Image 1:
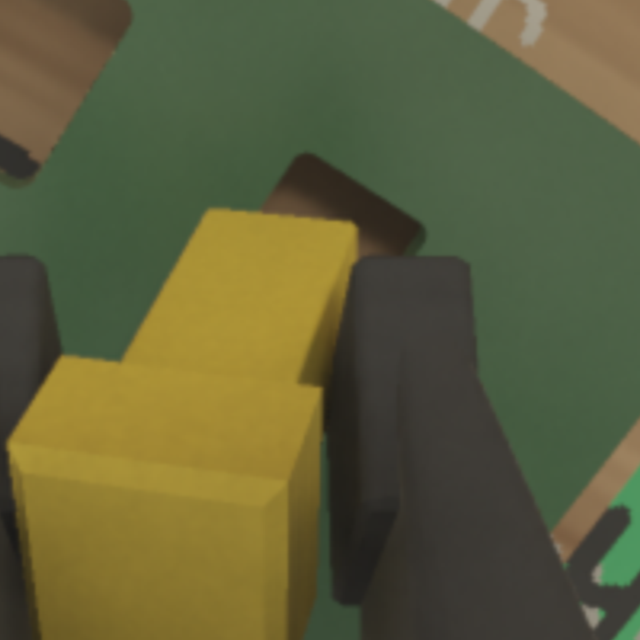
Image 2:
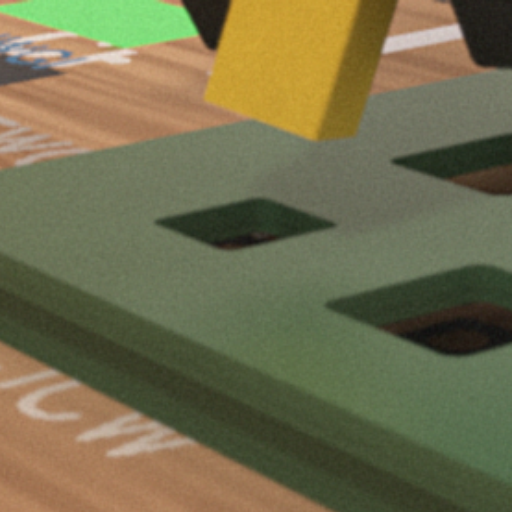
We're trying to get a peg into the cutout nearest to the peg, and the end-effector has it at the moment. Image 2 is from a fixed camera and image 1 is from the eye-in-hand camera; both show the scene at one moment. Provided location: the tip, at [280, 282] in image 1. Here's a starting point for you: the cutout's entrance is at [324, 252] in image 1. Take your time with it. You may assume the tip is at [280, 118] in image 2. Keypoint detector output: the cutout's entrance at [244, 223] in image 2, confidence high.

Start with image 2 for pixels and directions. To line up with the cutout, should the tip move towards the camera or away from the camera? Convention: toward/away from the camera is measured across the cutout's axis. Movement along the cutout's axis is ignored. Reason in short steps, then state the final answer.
Image 2: tip at [280, 118], cutout at [244, 223]
Image 1: tip at [280, 282], cutout at [324, 252]
Let g be the gap along the axis, d the offset away from image 2's camera, and s the offset to the right in image 2
s ≈ 3.2 mm
In image 2 it looks 8.5 mm out along the axis: 0.96 g + 0.28 d = 8.5
In image 1 it looks 1.2 mm out along the axis: 0.3 g + 0.95 d + 0.11 s = 1.2
Solving: g = 9.5 mm, d = -2.1 mm
Answer: Away
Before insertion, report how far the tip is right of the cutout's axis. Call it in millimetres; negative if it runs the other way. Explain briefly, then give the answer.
Tip at [280, 118], cutout at [244, 223]
Gap along the axis ≈ 9.4 mm
Pushed straight in, it lands at [283, 229]
Its miss has a component of 38.3 px right
Scale that way ≈ 11.93 px/mm
Offset = 38.3 / 11.93 = 3.2 mm
Answer: 3.2
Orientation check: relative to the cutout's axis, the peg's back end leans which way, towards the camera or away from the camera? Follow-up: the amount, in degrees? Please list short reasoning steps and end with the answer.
If it were straight, the peg would be seen about 76° from end-on
It's seen about 82° from end-on
Its back end leans 82 - 76 = 6° away from the camera, so its tip points towards the camera
Answer: 6° away
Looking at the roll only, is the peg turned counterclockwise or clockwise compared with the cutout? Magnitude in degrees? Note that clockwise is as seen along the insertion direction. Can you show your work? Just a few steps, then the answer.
Across its tip, its midline runs from [224, 97] to [337, 139]
Matched to the cutout, that would run from [245, 100] to [317, 137]
So it's rolled about 32° counterclockwise
Answer: 32° counterclockwise
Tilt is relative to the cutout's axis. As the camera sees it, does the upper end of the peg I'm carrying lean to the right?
Yes
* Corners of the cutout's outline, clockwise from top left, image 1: [302, 146], [433, 230], [345, 355], [214, 276]
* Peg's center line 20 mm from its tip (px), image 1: [206, 450]
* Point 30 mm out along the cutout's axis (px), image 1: [365, 405]
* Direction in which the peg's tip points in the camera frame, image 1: [0.26, -0.55, 0.79]
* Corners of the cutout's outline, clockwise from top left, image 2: [147, 221], [261, 196], [342, 225], [227, 252]
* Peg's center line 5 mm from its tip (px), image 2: [298, 59]
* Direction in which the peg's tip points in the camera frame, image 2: [-0.29, 0.91, 0.29]
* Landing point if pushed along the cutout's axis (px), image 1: [274, 244]
